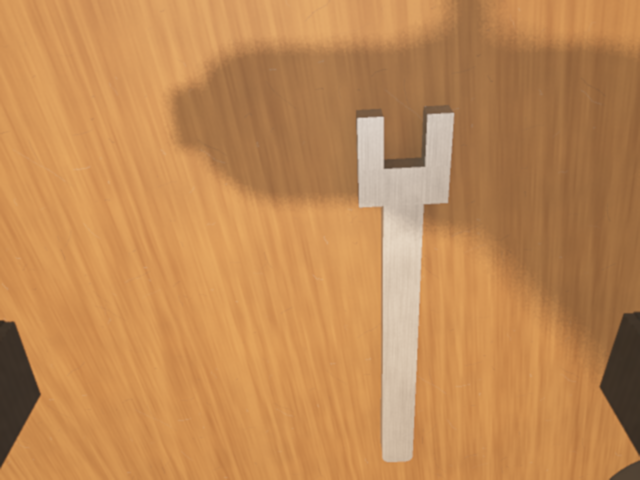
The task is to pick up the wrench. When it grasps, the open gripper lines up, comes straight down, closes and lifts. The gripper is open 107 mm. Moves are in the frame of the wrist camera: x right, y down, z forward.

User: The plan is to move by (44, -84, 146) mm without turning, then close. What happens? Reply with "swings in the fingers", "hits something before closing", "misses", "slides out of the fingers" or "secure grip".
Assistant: swings in the fingers

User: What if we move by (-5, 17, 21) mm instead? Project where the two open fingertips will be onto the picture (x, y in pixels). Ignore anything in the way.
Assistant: (54, 413) and (538, 406)

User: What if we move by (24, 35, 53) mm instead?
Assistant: (213, 444) and (599, 438)

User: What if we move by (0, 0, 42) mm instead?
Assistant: (111, 324) and (527, 319)
